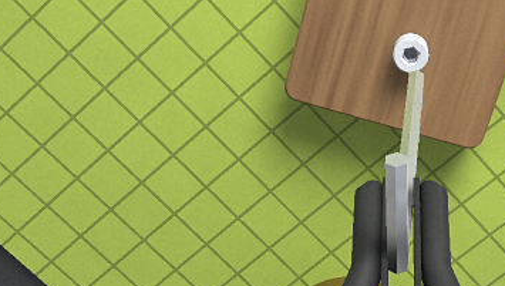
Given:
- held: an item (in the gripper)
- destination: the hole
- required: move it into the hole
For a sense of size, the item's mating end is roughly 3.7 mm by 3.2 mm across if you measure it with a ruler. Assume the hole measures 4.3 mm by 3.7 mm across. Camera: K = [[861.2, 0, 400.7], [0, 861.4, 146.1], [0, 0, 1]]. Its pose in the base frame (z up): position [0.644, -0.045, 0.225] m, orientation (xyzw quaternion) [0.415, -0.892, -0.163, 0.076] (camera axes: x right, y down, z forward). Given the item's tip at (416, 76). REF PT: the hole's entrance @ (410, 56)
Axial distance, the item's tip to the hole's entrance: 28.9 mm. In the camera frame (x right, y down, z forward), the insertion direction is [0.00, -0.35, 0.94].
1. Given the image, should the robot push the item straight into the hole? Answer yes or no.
No. Tilt the item's back end 4 degrees right and 15 degrees up in the image, pivoting on its leading end. Turn it 16 degrees clockwise, as seen from its back end. Move the item 1 mm left and 3 mm down in the image. Then guide it straight in.

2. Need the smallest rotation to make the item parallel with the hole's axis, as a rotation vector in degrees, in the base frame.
[13, 9, 0]

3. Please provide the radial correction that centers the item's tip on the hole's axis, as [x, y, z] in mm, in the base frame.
[-1.7, 2.7, 0.0]

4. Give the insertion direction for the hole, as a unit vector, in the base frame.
[0.00, 0.00, -1.00]
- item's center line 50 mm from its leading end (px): (400, 231)
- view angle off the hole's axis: 15 degrees
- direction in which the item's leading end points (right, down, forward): [0.07, -0.58, 0.81]
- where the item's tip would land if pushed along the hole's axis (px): (414, 44)
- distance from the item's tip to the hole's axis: 3 mm
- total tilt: 16 degrees
